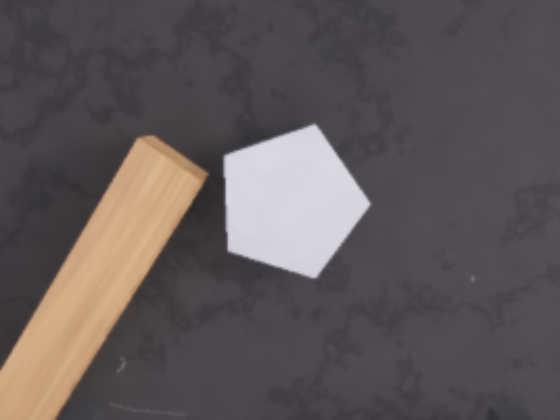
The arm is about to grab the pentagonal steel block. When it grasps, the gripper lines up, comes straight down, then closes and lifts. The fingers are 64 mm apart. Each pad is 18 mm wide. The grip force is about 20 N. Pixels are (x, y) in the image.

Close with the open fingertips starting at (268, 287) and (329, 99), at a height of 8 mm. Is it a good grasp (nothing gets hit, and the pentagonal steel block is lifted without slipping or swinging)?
Yes
